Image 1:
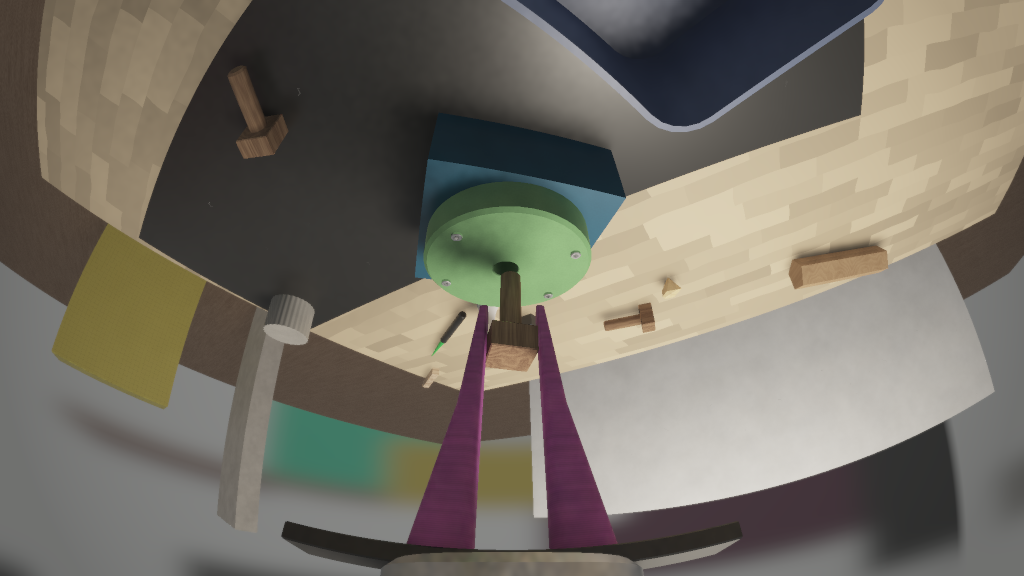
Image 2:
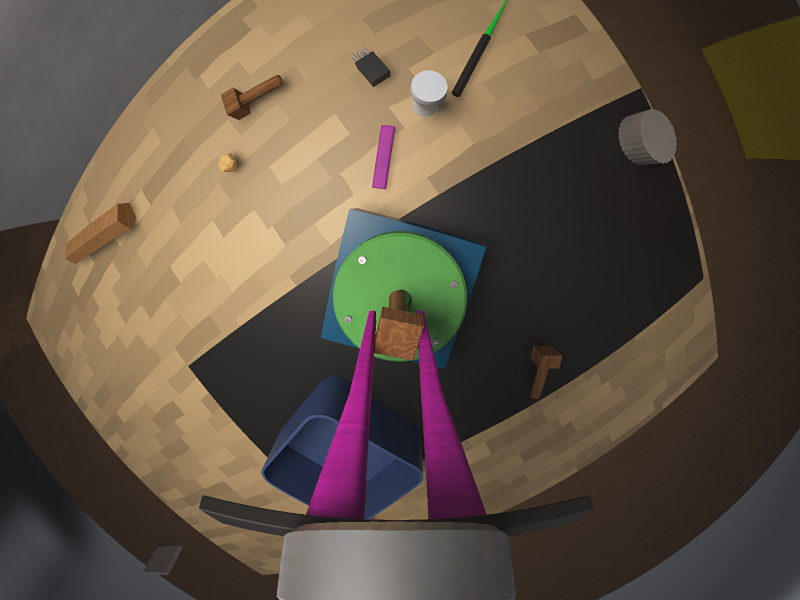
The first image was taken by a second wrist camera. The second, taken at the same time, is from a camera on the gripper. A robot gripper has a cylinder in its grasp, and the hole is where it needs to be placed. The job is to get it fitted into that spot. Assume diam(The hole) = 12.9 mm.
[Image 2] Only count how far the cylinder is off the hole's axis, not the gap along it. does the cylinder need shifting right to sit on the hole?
yes

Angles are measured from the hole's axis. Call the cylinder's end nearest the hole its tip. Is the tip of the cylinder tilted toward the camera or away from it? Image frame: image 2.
toward

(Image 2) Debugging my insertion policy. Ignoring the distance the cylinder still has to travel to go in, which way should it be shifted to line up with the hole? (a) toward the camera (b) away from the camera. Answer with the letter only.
b

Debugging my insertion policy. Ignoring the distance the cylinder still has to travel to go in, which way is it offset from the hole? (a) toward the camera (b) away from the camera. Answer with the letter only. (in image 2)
a

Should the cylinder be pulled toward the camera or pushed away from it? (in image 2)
pushed
